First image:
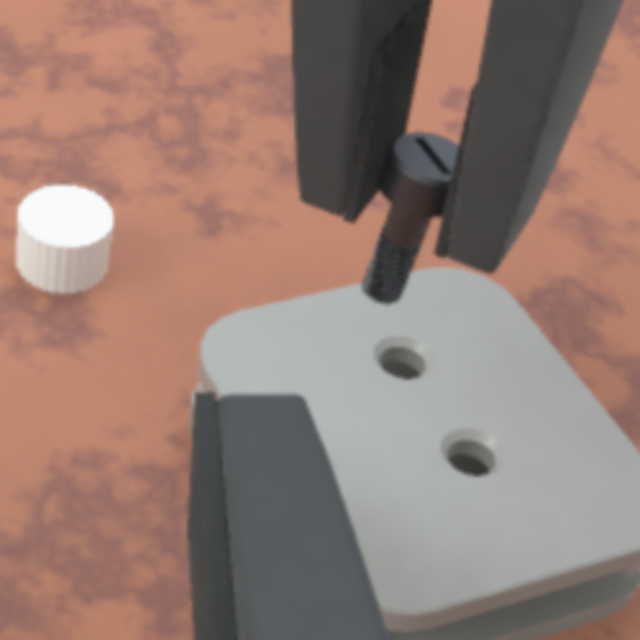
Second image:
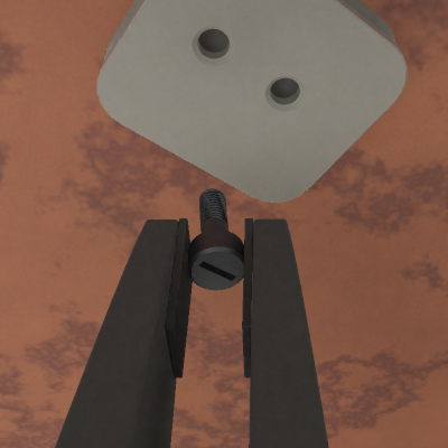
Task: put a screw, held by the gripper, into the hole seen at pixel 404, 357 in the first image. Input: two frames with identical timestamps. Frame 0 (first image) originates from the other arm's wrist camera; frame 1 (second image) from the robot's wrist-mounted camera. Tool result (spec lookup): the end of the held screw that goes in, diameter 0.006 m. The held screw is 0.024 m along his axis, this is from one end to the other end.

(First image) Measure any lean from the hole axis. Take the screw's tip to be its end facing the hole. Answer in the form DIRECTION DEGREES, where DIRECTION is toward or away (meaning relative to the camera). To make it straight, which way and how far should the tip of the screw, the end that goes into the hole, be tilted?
away 2
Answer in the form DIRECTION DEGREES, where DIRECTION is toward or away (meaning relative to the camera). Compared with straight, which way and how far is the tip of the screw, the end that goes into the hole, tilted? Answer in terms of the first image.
toward 2
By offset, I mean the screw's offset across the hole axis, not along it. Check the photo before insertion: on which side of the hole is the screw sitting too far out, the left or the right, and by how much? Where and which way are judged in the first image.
The left, 6 mm
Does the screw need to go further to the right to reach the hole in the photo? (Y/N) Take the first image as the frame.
Y
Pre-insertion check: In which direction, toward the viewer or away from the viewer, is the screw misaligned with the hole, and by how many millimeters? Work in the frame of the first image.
Toward the viewer, 21 mm
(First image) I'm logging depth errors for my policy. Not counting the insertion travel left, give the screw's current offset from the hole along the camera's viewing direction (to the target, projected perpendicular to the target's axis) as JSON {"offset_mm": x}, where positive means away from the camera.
{"offset_mm": -21}
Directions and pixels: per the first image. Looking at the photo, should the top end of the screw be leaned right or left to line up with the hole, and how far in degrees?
Left, 4°
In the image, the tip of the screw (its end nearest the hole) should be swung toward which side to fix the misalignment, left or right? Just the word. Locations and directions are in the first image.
right
